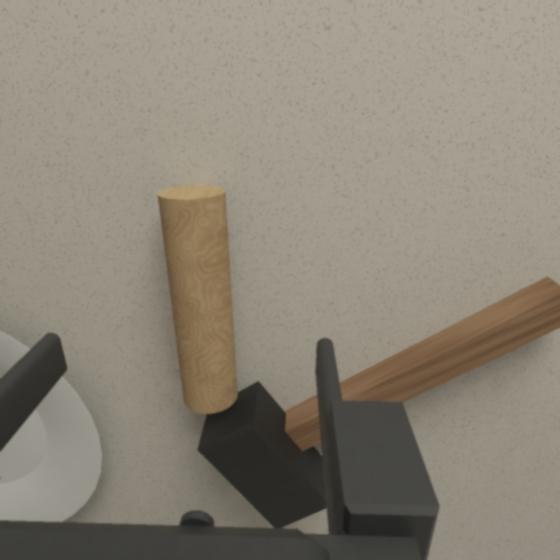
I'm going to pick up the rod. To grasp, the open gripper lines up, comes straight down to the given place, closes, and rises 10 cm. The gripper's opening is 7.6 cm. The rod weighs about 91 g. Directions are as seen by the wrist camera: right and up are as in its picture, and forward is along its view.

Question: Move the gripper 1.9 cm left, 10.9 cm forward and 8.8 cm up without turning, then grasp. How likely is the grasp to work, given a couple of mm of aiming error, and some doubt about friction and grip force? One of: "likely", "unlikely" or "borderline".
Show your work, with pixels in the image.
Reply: Open fingertips: (131, 162) and (265, 164)
Their height above the table: 0.8 cm
Way in: clear.
Between the pads: nothing. They close 0.6 cm to the side of it.
Answer: unlikely
